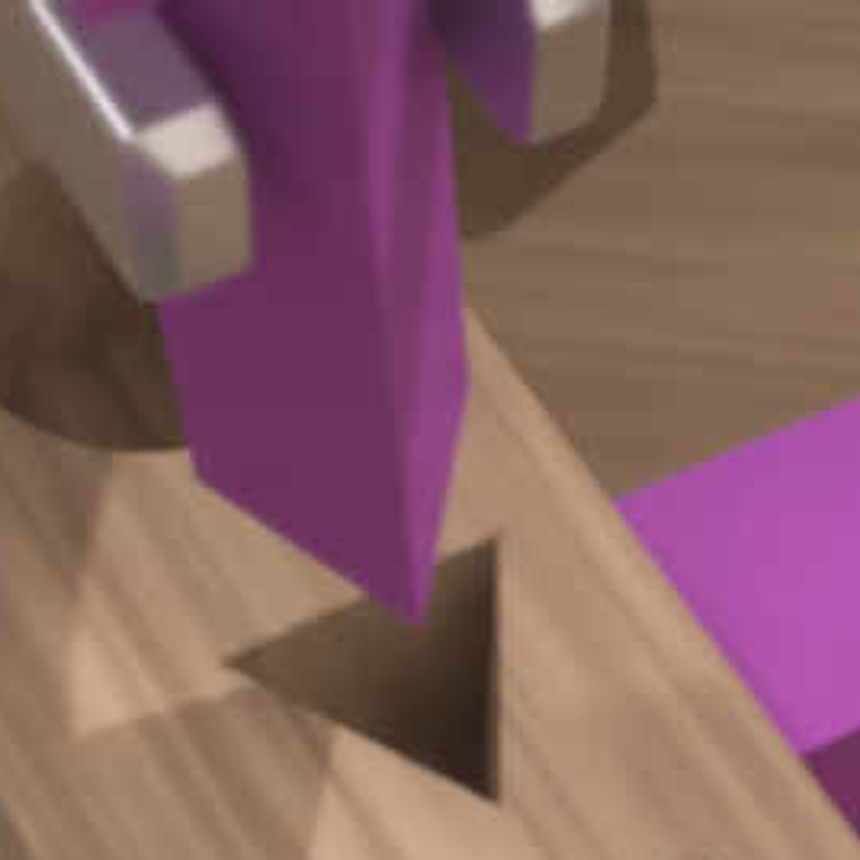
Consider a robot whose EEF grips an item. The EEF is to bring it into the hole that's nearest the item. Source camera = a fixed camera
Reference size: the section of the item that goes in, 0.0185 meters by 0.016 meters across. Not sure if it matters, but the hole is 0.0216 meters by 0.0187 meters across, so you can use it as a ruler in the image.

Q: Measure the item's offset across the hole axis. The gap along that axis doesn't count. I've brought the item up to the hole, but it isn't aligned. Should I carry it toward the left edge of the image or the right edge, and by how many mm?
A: The right edge, 2.7 mm
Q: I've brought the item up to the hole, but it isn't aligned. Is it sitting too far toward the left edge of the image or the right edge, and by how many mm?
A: The left edge, 2.7 mm
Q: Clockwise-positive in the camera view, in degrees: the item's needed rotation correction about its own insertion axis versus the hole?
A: -9.2°
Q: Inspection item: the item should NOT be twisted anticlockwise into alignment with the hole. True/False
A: False
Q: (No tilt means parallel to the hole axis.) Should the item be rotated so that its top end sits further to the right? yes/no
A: yes
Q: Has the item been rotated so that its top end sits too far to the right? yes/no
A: no
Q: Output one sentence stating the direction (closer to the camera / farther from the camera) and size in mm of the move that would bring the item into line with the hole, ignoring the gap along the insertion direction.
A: Move it 1.2 mm closer to the camera.
